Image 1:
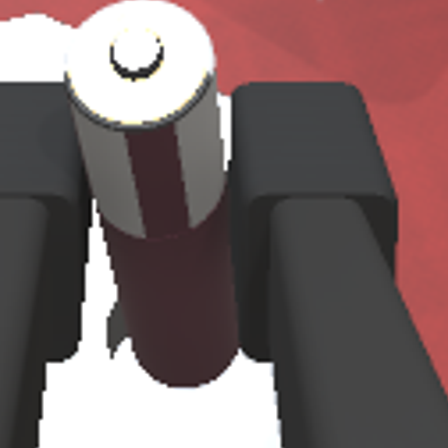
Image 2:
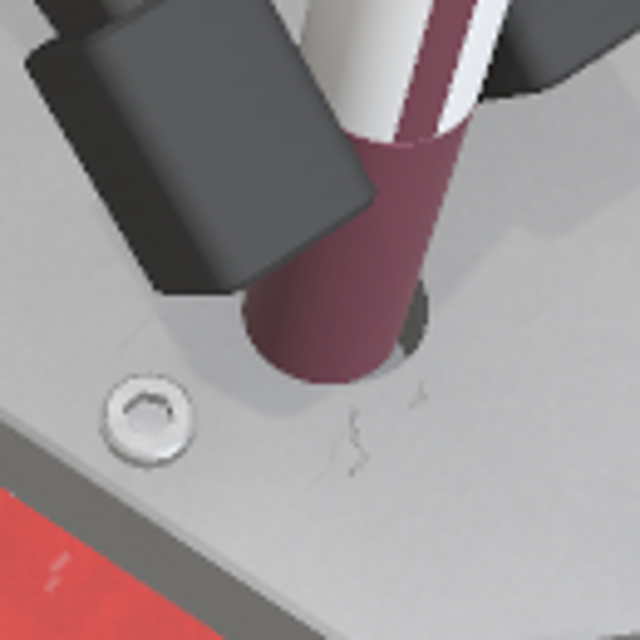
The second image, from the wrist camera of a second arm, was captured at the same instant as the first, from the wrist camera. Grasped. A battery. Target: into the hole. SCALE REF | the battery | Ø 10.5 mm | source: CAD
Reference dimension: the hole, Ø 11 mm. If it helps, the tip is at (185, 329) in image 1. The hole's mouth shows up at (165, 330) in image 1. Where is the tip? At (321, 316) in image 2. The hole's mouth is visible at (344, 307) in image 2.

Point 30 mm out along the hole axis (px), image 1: (166, 163)
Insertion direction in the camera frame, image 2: [-0.06, 0.39, 0.92]
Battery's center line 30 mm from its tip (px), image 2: (393, 52)
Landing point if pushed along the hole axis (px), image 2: (320, 320)
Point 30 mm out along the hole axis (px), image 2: (384, 66)
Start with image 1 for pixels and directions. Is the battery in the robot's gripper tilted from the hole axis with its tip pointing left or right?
Right
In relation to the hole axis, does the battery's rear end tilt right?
No
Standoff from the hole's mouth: 0.6 mm
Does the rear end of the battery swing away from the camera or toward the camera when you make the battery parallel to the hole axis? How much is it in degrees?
0 degrees
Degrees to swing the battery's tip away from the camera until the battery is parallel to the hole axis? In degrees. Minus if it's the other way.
0
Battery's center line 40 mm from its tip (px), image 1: (143, 91)
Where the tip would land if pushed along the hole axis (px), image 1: (185, 332)
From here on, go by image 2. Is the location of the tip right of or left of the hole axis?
Left
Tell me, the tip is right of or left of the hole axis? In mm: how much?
Left, 1.4 mm
